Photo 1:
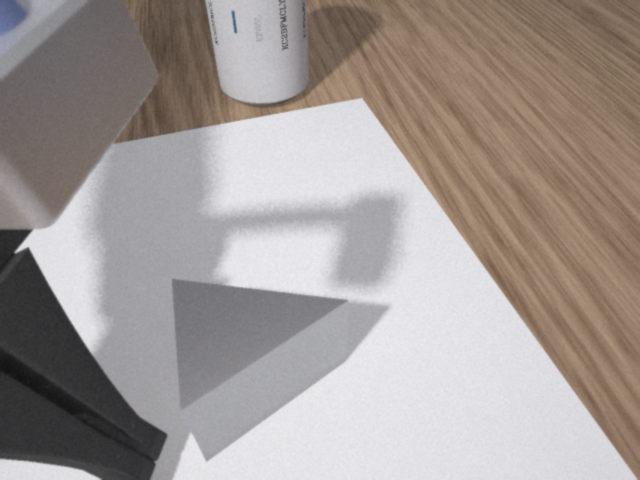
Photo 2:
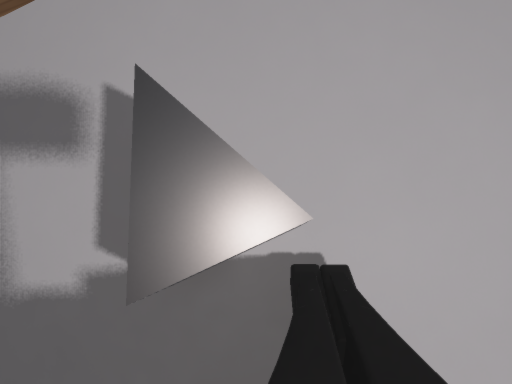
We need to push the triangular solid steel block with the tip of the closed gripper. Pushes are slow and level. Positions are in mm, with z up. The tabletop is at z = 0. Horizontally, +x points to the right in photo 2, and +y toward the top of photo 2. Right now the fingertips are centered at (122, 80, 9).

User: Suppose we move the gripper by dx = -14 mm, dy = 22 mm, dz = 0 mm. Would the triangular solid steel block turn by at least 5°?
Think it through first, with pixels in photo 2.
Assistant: The push goes from (318, 274) to (278, 214).
In photo 2, it goes mostly up.
The center of mass is at (205, 201). Projected to the push's height, it's at (212, 205).
The push's line passes right of the center of mass.
Pushing up, right of the center of mass, turns it counterclockwise.
Answer: Yes
